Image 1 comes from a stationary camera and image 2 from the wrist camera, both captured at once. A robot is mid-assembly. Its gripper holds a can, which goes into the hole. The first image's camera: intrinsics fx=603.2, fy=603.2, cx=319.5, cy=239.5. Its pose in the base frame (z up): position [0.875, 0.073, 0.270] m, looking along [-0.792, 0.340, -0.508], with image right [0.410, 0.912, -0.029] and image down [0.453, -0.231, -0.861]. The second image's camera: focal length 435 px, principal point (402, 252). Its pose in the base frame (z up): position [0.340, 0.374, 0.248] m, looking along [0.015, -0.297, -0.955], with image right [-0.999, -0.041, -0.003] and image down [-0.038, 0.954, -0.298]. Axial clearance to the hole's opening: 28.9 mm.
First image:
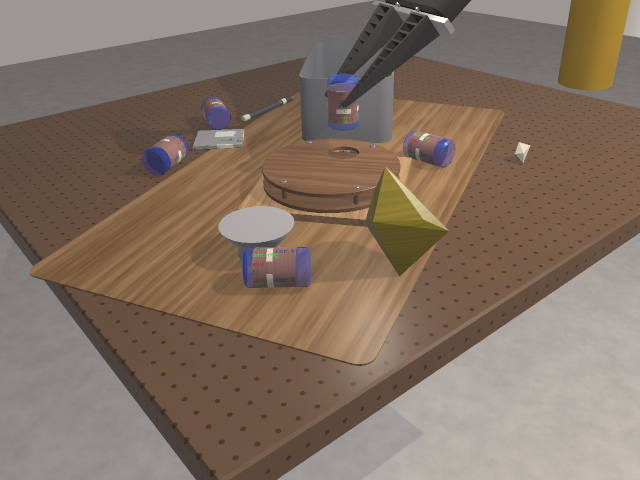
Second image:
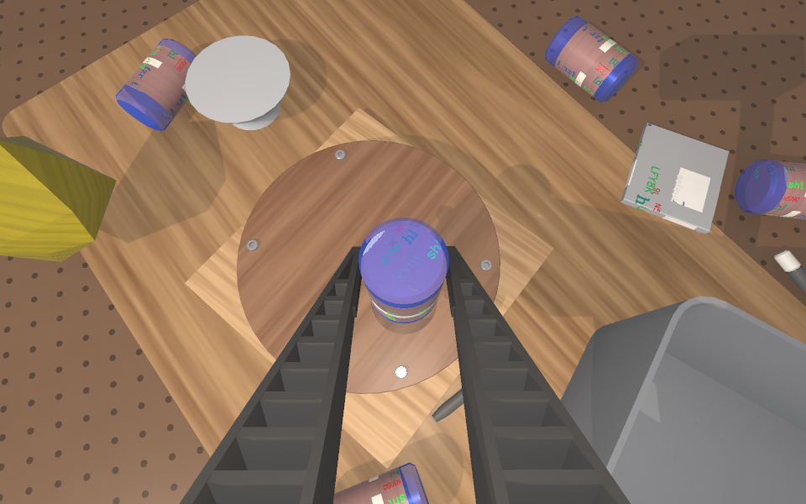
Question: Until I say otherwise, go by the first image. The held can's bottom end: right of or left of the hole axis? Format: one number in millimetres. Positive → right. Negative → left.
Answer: 0.3
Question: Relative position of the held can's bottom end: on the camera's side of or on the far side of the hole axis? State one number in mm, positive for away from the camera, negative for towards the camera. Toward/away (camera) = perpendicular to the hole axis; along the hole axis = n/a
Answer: 0.1
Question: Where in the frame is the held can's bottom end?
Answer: (343, 126)
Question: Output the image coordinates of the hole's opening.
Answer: (343, 152)
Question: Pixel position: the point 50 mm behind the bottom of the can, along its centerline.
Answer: (342, 77)
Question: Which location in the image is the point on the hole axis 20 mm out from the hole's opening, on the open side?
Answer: (343, 134)
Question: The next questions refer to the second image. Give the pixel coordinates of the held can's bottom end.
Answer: (404, 289)
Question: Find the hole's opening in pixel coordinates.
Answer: (404, 301)
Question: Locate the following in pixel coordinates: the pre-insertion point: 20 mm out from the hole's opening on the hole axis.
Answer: (404, 293)
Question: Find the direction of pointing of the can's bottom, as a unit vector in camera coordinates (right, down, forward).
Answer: [0.00, 0.30, 0.95]
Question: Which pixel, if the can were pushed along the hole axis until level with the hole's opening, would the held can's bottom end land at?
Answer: (404, 301)
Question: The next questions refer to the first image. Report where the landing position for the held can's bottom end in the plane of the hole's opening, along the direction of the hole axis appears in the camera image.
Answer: (343, 152)
